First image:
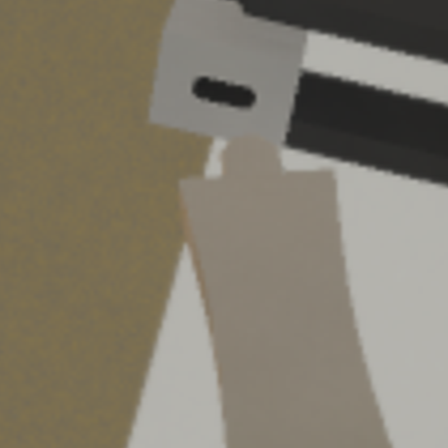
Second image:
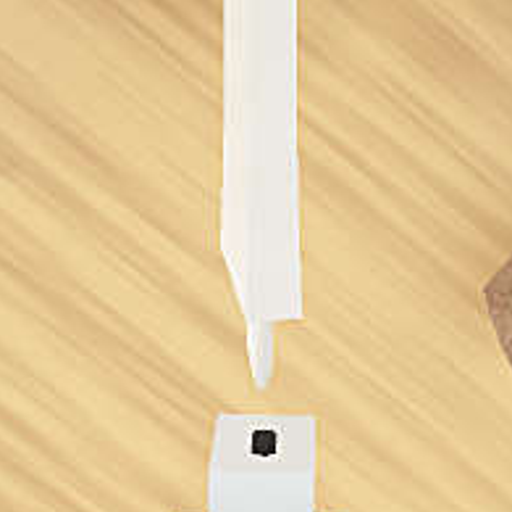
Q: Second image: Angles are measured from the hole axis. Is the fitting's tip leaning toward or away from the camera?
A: It's leaning away from the camera.

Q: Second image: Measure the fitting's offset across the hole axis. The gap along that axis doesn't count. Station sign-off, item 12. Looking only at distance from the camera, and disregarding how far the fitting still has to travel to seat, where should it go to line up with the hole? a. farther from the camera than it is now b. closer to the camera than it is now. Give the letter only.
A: a

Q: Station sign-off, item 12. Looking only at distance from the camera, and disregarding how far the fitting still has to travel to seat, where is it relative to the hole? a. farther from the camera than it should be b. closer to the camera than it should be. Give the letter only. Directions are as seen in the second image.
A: b

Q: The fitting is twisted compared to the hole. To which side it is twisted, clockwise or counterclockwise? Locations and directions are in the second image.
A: Counterclockwise
